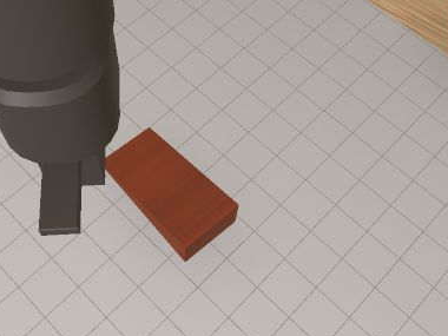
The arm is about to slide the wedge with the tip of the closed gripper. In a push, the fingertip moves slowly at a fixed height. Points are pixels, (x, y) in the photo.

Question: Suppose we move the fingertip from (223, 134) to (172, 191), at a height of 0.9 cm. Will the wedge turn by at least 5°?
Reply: Yes
